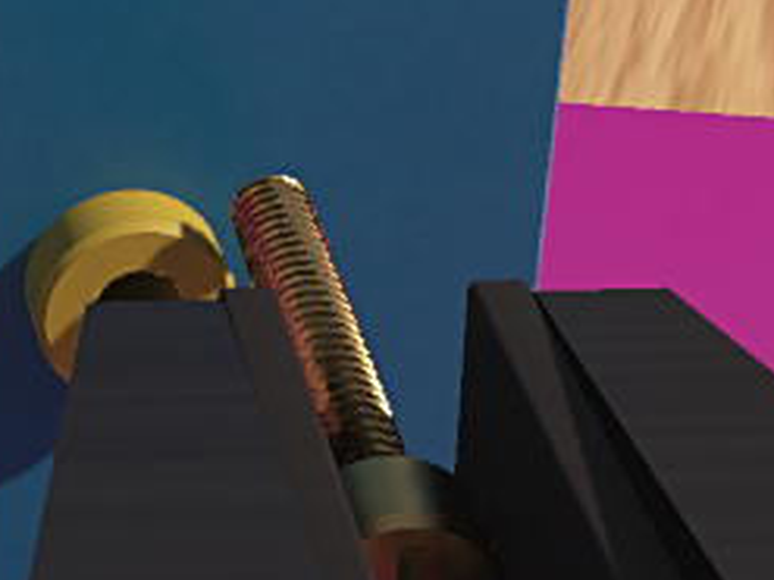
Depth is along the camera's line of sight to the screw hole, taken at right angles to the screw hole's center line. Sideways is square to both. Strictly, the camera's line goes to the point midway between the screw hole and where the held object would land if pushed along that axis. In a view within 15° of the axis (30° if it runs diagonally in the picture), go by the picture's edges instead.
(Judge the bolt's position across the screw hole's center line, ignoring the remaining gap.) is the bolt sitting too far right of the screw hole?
yes

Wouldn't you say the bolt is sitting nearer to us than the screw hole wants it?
Yes

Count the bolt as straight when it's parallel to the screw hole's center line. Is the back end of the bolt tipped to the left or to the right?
left

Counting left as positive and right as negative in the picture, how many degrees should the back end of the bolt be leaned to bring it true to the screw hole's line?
-5°

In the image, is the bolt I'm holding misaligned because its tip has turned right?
Yes
